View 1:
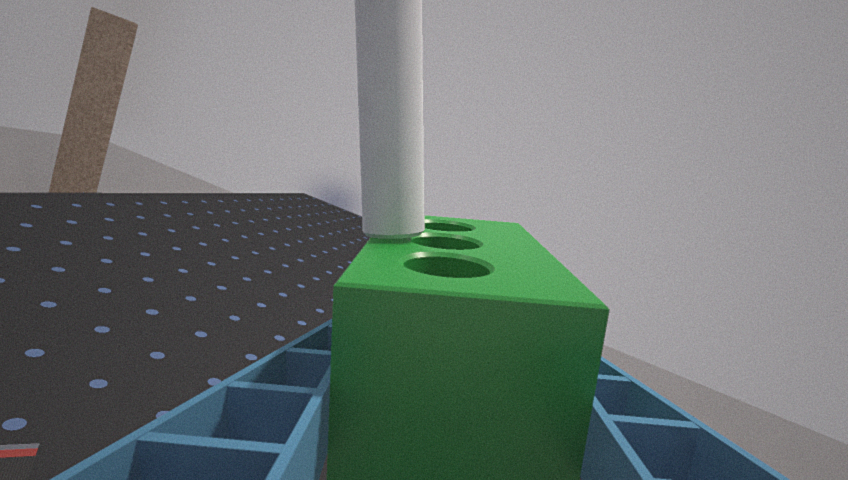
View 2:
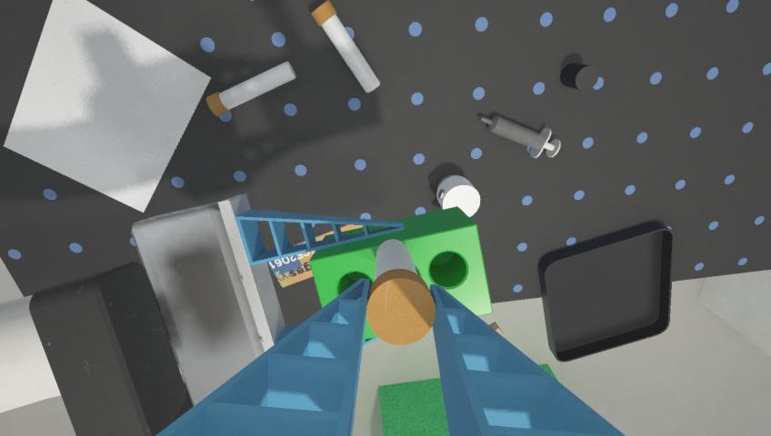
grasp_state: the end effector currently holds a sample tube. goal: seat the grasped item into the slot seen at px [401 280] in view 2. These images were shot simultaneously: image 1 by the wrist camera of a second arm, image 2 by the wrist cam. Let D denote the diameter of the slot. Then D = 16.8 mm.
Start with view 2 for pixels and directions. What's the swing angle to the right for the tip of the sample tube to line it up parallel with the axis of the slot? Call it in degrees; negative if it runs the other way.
1.2
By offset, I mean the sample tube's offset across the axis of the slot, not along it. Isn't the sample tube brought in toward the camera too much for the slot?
Yes
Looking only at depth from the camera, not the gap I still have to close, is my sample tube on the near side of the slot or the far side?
It's on the near side.
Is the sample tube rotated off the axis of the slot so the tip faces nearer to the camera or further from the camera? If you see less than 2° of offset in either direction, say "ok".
Further
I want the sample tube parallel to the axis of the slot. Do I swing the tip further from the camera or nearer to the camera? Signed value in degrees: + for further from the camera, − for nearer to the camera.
-5.4
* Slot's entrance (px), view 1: (445, 240)
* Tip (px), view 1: (393, 234)
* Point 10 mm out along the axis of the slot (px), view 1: (448, 199)
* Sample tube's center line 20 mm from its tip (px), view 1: (391, 148)
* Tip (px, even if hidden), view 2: (392, 255)
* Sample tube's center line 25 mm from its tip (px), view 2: (394, 268)
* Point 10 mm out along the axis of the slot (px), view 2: (402, 288)
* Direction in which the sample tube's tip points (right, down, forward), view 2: [-0.01, -0.10, 1.00]
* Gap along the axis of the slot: 0.8 mm
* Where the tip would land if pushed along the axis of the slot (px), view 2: (392, 254)
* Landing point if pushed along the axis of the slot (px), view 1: (393, 237)
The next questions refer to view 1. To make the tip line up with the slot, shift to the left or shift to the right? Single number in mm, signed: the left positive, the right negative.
-12.5
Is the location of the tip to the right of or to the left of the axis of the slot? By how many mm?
Left, 12.5 mm
